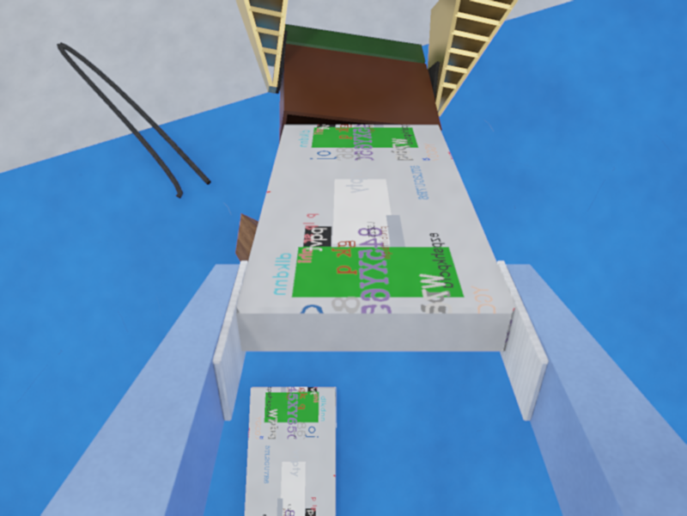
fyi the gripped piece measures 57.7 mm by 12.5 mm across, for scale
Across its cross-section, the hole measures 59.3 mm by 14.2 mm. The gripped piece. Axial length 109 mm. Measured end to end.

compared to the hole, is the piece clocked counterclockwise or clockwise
counterclockwise
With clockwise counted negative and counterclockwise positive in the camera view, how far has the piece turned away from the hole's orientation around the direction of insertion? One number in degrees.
+11°
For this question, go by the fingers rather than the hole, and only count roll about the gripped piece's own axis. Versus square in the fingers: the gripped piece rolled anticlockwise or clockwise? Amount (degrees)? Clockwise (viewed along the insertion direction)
0°
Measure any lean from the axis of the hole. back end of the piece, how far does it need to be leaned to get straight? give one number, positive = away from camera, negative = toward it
+22°
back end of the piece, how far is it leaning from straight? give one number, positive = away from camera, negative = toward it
-22°
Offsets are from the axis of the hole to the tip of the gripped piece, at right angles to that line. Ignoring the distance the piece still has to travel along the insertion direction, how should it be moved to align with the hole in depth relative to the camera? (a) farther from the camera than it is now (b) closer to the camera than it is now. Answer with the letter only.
a
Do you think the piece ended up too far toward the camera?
Yes
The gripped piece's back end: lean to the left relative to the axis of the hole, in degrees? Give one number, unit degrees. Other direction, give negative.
1
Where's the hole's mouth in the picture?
[360, 137]
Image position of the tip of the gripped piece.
[361, 140]
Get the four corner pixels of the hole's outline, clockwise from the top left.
[287, 114], [437, 131], [425, 157], [283, 142]
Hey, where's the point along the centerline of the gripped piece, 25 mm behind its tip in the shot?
[363, 167]
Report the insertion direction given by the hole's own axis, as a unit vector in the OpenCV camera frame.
[-0.06, -0.82, 0.57]
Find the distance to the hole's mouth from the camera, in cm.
21.5 cm
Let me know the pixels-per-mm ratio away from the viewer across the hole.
1.9
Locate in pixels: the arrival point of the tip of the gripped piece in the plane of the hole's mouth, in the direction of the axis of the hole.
[359, 129]
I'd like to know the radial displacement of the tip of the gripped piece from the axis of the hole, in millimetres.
3.8
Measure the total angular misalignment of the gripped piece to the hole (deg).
22
